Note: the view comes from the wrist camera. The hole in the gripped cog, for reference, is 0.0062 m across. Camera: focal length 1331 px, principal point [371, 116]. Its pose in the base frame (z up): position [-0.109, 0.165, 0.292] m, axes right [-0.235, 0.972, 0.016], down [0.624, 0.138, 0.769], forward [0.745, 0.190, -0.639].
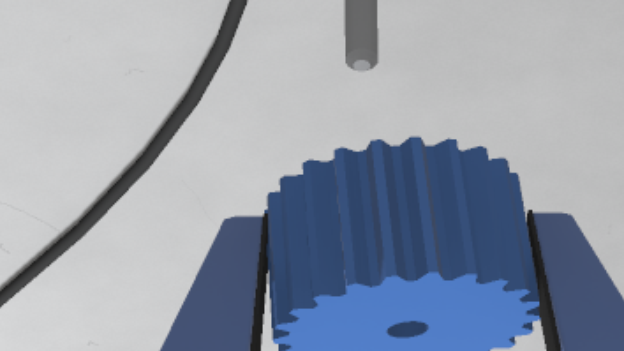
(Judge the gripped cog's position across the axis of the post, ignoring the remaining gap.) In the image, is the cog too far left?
No

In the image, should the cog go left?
Yes

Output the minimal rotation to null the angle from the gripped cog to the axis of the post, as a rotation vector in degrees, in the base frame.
[7, -7, 0]

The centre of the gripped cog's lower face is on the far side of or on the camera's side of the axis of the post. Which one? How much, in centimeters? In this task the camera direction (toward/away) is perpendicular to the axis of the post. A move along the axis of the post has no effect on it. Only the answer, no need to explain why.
Camera's side, 0.42 cm

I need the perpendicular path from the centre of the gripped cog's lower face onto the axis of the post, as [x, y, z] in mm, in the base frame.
[5.2, -3.3, 0.0]

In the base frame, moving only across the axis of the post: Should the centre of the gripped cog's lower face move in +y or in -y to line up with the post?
-y

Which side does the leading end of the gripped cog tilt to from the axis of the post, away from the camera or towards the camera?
Towards

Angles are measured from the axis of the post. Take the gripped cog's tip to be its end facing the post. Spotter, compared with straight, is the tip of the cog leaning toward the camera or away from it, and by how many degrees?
Toward the camera, 8.9°

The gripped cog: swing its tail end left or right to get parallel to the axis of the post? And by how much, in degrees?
Left, 4.5°
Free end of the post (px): [361, 65]
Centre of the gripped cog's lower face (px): [392, 201]
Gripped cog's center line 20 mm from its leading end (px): [407, 323]
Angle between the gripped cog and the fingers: 29.0°
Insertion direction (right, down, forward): [-0.02, -0.77, 0.64]
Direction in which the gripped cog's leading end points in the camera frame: [-0.10, -0.85, 0.51]
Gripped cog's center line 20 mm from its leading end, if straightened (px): [396, 314]
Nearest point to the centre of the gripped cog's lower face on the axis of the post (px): [364, 218]
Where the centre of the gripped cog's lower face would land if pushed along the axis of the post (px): [387, 48]
